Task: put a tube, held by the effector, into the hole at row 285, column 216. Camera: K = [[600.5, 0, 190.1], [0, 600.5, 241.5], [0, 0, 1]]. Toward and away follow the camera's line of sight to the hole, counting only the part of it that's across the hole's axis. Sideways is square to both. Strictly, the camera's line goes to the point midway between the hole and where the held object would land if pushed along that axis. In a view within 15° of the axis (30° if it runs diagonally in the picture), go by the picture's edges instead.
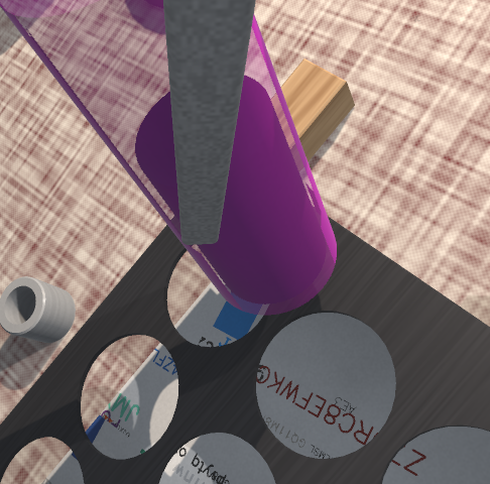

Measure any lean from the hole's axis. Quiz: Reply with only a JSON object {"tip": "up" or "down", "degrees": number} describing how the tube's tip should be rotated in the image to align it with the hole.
{"tip": "up", "degrees": 10.2}
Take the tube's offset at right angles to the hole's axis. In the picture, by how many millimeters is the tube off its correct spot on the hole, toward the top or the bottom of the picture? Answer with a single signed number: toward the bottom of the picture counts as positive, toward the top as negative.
-12.3 mm
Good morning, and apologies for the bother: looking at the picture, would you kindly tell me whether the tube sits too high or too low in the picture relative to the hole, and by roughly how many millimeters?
Too high, by 12.3 mm
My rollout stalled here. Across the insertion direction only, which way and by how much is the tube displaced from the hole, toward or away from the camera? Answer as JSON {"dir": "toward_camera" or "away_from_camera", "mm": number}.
{"dir": "toward_camera", "mm": 14.8}
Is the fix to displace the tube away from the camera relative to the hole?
Yes
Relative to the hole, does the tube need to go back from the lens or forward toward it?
Back from the lens, 14.8 mm.
